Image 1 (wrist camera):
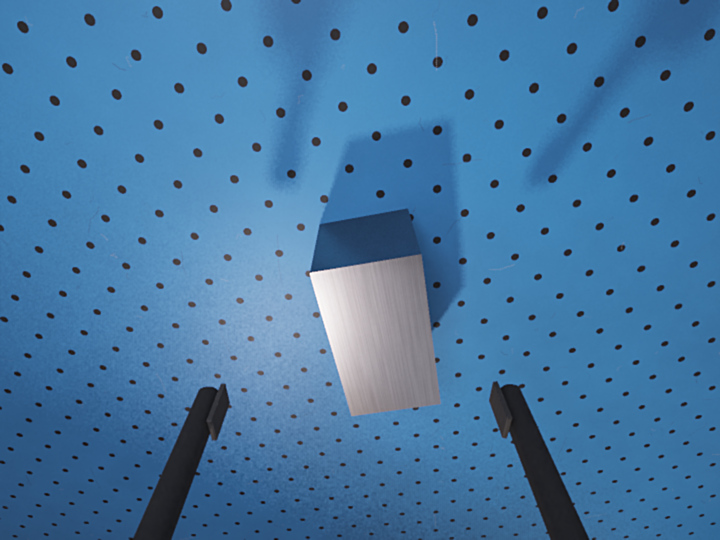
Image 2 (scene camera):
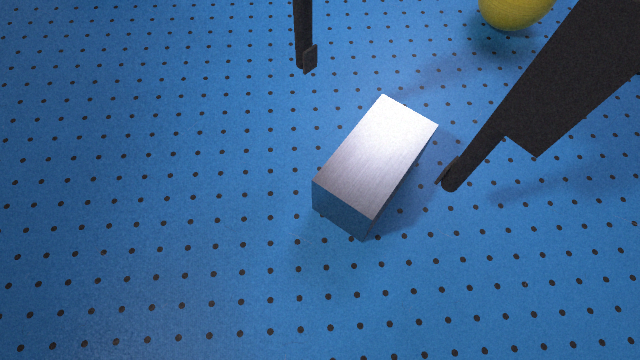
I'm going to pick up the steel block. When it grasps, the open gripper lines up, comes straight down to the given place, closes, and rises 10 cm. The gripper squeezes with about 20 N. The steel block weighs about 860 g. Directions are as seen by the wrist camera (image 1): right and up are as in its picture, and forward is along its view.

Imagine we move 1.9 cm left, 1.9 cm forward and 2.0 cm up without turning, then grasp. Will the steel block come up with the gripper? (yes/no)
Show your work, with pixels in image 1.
Open fingertips: [193, 324] and [422, 322]
Their height above the table: 3.5 cm
Way in: a finger hits the steel block at [427, 339].
Answer: no
